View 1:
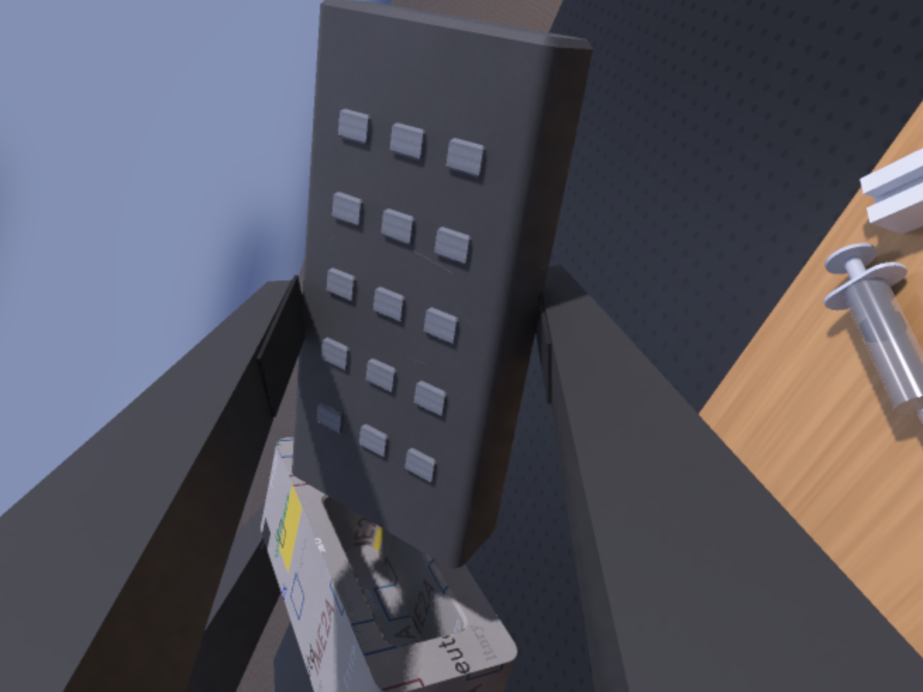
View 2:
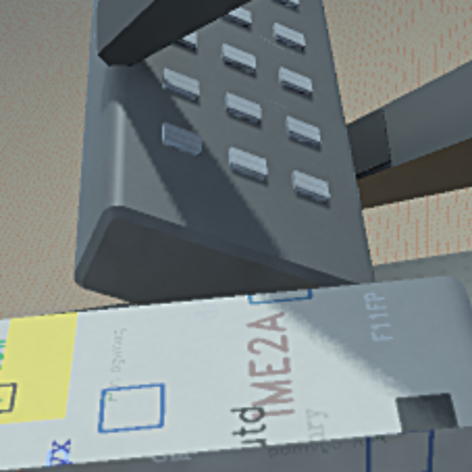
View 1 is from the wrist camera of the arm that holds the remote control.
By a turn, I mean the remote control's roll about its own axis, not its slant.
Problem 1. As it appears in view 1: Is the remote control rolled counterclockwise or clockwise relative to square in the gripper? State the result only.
clockwise
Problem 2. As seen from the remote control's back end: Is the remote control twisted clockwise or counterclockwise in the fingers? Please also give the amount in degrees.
clockwise, 31.2 degrees
